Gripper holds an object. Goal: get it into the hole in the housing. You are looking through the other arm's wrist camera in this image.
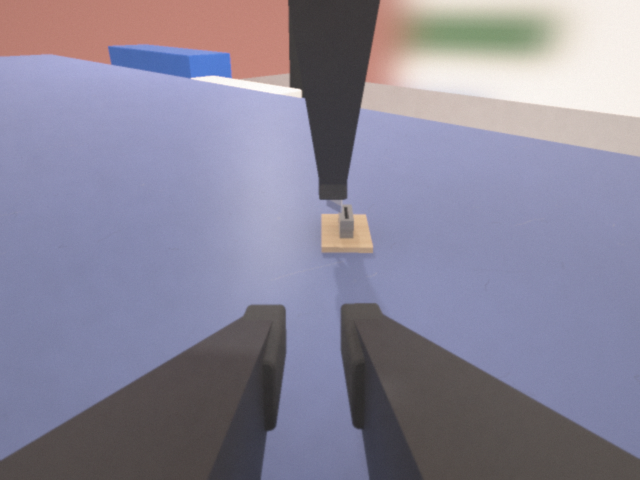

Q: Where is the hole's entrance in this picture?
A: (346, 212)
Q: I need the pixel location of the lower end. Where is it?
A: (334, 209)
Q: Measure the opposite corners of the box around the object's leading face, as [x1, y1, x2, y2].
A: [326, 205, 342, 213]
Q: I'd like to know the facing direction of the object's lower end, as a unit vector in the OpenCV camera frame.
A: [-0.02, 0.93, 0.36]
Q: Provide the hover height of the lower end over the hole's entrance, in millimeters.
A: 2.6 mm
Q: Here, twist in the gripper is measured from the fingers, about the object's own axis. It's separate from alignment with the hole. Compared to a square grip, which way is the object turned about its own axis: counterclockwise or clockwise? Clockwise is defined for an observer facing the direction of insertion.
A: counterclockwise
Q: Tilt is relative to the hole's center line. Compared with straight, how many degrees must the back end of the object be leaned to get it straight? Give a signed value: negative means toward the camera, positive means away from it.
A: -7°
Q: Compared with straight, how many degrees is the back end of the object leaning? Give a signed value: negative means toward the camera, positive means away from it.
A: +7°
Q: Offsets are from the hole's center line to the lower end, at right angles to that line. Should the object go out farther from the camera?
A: Yes
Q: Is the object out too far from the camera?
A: No
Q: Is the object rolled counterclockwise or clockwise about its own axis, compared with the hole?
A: counterclockwise
